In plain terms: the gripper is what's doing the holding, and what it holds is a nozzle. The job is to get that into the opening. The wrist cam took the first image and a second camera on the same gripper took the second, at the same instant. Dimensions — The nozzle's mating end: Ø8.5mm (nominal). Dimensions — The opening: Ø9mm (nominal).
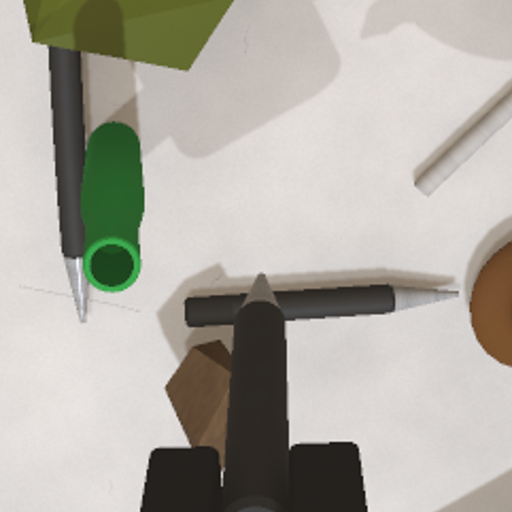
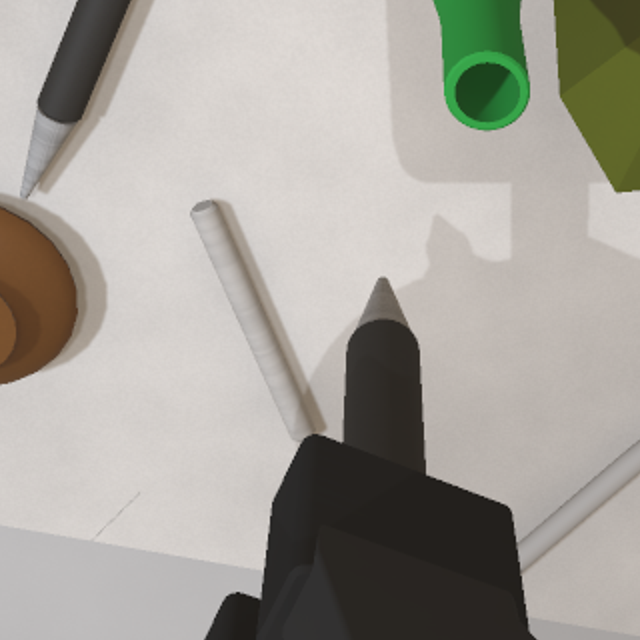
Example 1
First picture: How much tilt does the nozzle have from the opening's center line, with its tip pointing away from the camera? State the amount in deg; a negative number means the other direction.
-2

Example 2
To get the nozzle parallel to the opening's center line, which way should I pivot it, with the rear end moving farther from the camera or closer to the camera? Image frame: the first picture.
closer

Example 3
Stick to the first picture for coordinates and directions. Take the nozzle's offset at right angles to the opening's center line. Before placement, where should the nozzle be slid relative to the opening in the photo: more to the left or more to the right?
It should be slid more to the left.

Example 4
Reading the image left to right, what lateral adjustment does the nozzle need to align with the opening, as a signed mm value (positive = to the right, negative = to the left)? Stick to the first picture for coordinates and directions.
-29.0 mm

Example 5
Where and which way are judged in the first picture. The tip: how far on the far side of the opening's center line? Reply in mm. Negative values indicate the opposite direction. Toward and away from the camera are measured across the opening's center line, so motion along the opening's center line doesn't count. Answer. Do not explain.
5.7

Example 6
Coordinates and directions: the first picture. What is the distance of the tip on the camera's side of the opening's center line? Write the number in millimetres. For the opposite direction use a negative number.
-5.7

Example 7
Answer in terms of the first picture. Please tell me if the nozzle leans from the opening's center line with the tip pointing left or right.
right

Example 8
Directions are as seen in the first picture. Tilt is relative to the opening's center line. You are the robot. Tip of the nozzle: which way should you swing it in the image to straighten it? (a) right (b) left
b
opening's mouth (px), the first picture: (111, 265)
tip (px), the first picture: (261, 276)
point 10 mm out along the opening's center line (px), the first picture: (111, 281)
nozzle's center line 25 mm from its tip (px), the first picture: (259, 329)
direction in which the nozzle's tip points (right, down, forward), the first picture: [-0.11, -0.41, 0.90]
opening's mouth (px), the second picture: (487, 92)
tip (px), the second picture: (382, 282)
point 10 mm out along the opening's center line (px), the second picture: (490, 124)
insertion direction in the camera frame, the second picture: [-0.09, -0.54, 0.84]
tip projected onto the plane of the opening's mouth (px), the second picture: (383, 255)
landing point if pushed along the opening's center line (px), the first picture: (256, 264)
